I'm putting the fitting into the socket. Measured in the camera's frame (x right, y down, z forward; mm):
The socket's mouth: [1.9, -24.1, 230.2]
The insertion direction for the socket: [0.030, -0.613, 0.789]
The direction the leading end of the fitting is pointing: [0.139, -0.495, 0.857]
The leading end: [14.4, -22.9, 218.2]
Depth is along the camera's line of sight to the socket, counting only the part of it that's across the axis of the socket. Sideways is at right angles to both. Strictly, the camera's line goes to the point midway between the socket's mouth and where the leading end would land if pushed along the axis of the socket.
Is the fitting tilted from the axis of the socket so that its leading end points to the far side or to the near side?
Far side
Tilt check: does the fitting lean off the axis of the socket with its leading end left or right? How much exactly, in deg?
Right, 6 degrees
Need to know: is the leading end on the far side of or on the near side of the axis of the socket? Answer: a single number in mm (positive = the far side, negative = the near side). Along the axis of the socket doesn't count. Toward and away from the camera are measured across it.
-6
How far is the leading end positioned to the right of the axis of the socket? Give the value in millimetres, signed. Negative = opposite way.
13
